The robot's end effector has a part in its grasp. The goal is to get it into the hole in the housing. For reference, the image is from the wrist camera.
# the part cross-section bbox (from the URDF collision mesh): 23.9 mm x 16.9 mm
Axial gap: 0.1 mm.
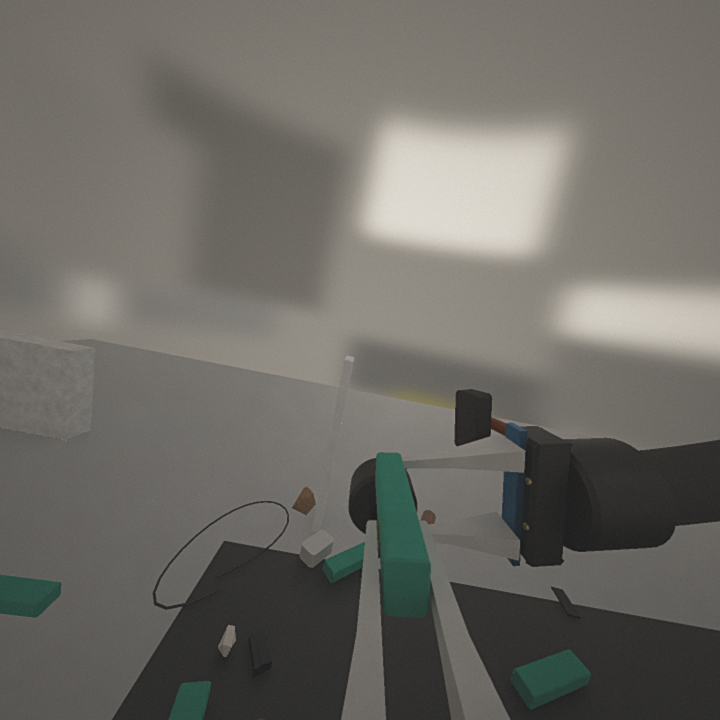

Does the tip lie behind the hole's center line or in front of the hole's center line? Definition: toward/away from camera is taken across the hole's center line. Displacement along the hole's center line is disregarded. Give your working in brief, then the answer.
Tip at (388, 468), hole at (384, 509)
Gap along the axis ≈ 0.1 mm
Pushed straight in, it lands at (388, 468)
Its miss has a component of 40.0 px toward the viewer
Scale that way ≈ 1.38 px/mm
Offset = 40.0 / 1.38 = 29.0 mm
So: In front
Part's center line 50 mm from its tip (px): (396, 520)
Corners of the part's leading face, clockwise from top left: (377, 452), (400, 453), (398, 484), (376, 483)
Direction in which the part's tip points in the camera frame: [0.02, -0.12, 0.99]
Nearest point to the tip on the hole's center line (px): (384, 509)
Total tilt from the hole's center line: 0 degrees
